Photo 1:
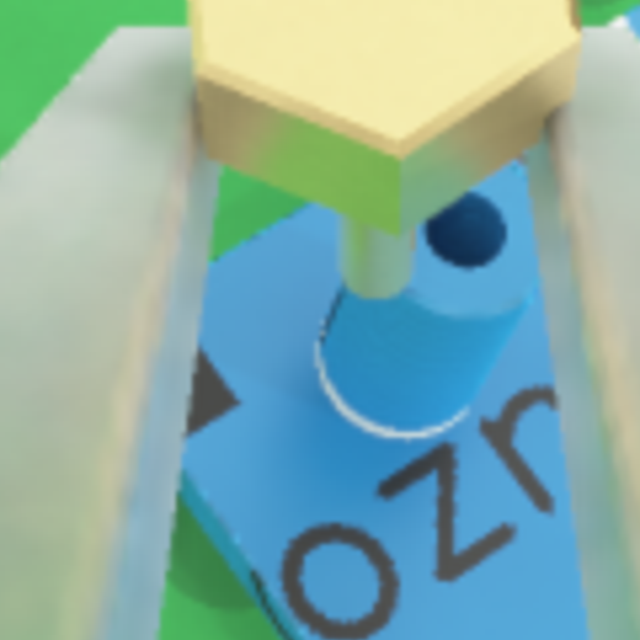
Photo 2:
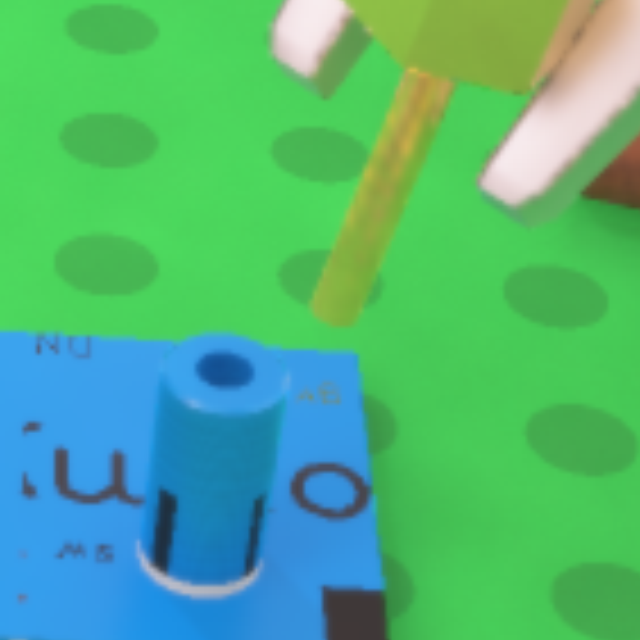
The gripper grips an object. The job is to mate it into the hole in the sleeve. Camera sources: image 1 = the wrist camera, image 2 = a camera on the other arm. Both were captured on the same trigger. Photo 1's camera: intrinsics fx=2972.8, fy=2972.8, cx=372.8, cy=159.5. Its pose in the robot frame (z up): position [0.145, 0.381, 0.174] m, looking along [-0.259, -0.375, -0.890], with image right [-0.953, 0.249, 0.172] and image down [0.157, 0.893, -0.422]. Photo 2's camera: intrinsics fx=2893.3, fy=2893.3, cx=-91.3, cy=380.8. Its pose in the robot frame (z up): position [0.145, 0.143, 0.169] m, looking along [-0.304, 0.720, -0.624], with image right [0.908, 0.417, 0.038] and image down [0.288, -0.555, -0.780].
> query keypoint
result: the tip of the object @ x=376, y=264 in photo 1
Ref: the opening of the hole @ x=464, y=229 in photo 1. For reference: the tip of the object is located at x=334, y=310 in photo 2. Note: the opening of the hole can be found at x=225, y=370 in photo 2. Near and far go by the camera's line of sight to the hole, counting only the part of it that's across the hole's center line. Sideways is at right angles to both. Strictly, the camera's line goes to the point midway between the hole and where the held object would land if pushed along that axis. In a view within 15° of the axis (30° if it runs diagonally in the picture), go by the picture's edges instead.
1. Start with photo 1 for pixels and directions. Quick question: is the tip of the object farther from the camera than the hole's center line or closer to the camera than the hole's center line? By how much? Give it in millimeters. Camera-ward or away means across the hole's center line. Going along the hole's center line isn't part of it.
closer, 7.3 mm
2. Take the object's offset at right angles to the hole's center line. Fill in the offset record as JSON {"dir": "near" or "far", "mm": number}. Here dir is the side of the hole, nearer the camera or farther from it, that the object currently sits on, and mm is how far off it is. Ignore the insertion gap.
{"dir": "near", "mm": 7.3}
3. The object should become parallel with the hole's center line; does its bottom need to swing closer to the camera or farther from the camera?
closer
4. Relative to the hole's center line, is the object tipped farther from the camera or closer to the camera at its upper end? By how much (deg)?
closer, 7 degrees
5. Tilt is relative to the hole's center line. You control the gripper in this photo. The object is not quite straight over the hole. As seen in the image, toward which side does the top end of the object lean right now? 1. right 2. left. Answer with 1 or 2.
2
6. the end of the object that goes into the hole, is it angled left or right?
right
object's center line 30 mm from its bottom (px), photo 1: x=377, y=34
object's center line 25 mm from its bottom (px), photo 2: x=438, y=60
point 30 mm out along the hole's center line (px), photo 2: x=267, y=54
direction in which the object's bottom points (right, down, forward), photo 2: [-0.21, 0.72, 0.66]
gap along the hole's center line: 6.2 mm
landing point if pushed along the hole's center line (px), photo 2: x=324, y=371
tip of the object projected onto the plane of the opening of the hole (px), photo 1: x=356, y=308
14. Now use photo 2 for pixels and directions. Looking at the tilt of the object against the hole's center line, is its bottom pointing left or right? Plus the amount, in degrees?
left, 10 degrees
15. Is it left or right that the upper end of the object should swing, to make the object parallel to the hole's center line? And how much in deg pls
left, 10 degrees
